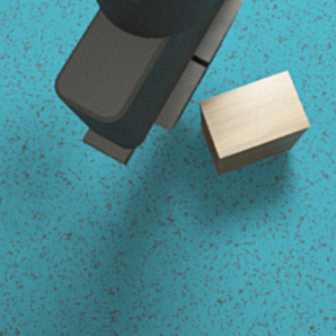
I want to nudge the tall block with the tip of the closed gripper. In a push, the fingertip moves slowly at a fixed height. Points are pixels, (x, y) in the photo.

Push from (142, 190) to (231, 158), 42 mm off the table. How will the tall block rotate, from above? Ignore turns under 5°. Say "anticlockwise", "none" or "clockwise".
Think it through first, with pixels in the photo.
In the photo, it goes mostly right.
The center of mass is at (249, 128). Projected to the push's height, it's at (250, 124).
The push's line passes below the center of mass.
Pushing right, below the center of mass, turns it counterclockwise.
Answer: anticlockwise
